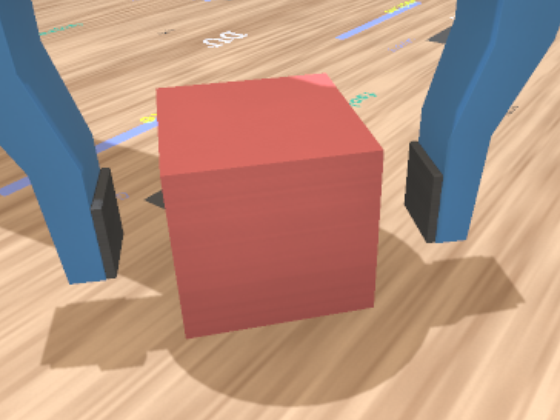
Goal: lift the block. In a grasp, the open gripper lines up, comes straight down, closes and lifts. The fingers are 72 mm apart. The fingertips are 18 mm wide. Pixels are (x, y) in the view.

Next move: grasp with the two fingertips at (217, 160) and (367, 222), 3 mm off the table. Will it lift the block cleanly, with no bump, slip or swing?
No
